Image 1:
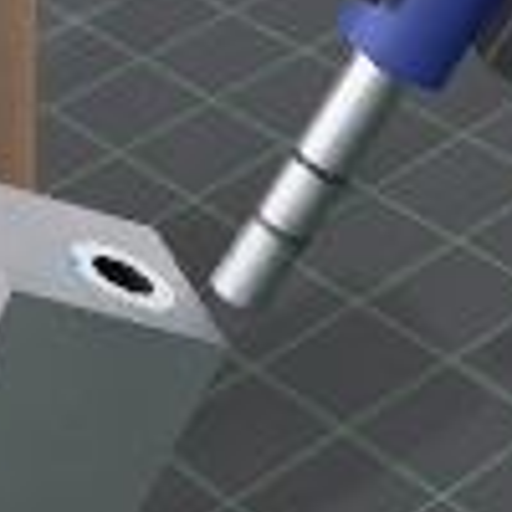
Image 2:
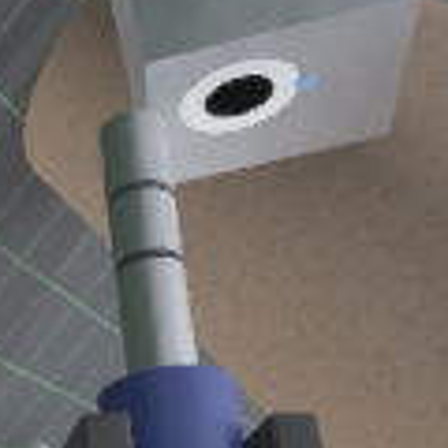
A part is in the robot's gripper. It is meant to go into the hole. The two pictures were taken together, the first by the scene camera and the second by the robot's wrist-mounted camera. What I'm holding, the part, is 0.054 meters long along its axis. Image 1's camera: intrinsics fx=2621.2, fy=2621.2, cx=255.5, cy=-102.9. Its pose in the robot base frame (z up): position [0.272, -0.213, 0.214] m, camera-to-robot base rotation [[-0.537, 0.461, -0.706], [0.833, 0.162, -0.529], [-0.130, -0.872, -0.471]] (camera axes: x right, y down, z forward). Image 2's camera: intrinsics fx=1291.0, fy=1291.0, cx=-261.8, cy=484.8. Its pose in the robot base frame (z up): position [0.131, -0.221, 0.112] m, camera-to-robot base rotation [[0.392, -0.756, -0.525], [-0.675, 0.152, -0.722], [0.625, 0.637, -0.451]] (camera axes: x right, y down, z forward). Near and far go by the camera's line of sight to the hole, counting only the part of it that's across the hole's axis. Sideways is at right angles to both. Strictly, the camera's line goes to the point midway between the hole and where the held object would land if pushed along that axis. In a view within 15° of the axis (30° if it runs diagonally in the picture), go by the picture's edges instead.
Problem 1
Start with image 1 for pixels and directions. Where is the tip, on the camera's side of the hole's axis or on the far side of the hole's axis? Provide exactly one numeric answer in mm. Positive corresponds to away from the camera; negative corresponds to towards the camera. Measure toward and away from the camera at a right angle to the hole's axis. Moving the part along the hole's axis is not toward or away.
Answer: +3.2
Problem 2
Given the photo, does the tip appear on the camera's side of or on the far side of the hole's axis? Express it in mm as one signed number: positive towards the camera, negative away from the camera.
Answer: -3.2
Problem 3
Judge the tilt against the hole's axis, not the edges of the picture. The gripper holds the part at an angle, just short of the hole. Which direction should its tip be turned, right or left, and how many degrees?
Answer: Right, 3.8 degrees
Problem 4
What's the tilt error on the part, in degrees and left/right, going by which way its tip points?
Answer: 3.8° left
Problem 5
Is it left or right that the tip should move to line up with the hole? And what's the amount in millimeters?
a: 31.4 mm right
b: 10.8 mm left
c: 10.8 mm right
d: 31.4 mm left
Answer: b
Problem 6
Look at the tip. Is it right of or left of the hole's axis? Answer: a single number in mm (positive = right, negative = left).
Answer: +10.8
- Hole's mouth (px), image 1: (123, 276)
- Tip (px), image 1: (233, 301)
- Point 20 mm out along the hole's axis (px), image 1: (214, 105)
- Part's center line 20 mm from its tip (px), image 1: (336, 138)
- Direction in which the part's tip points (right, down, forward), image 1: [-0.51, 0.83, 0.20]
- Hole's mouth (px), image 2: (238, 96)
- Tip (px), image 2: (129, 122)
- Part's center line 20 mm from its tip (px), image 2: (152, 297)
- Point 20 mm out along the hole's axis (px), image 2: (282, 269)
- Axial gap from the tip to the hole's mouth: 2.0 mm
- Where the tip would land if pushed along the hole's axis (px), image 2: (126, 105)
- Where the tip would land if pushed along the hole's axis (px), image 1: (224, 317)
